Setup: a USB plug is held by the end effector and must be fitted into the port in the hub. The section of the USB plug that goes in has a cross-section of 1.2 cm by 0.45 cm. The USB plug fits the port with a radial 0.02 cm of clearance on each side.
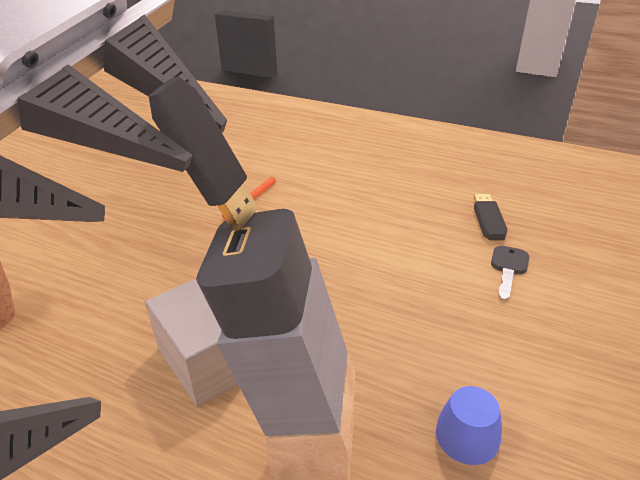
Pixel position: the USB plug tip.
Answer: (245, 218)
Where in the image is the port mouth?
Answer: (237, 241)
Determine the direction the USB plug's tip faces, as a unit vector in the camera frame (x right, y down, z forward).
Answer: [0.41, 0.75, 0.52]
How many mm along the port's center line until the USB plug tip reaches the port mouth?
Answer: 0.8 mm
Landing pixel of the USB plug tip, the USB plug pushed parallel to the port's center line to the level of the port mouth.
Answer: (246, 220)
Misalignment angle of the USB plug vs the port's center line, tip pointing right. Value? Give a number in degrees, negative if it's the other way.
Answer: 9
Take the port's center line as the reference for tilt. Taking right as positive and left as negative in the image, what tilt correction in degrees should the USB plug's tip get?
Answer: -9°
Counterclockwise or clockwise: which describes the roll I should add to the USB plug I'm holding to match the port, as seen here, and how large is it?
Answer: Counterclockwise, 21°.
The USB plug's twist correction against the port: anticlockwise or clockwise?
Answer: The twist correction is anticlockwise.
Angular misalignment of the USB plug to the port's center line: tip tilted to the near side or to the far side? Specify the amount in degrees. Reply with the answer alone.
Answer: Near side, 4°
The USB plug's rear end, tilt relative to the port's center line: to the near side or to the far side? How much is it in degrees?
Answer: Far side, 4°
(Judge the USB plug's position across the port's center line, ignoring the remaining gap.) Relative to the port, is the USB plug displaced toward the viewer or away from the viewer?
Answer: Away from the viewer
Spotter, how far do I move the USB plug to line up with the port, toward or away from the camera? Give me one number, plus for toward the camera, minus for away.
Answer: +10.1 mm
